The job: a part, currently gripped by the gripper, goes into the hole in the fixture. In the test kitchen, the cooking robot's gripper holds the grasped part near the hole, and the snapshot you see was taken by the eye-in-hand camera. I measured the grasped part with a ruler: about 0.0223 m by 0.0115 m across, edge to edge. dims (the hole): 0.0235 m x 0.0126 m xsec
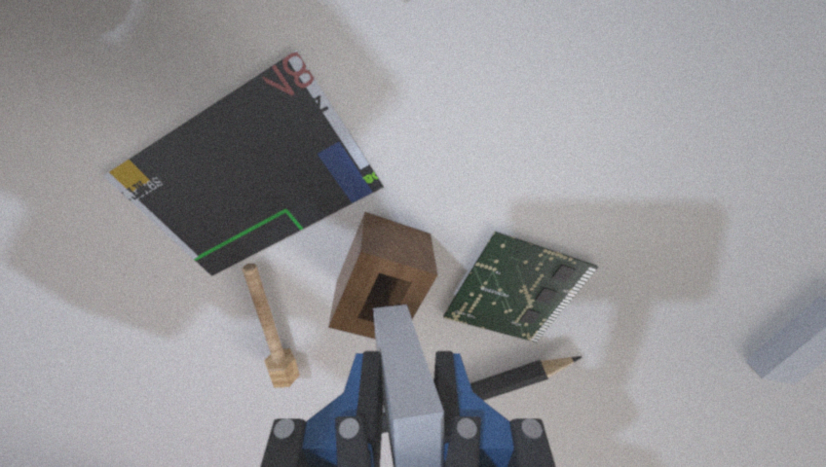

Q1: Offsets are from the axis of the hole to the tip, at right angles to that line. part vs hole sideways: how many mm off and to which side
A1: 2.7 mm, right
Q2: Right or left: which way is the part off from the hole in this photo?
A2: It's off to the right.
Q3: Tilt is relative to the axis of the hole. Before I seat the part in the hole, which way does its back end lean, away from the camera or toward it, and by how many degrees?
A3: Toward the camera, by 14 degrees.
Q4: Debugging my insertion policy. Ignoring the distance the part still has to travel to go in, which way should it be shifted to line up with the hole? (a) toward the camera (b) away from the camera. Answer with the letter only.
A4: a
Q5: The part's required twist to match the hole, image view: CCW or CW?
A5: CW
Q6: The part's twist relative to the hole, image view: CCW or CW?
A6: CCW
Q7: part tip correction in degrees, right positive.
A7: 7
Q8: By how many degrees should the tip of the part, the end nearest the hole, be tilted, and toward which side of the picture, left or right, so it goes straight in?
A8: 7° to the right
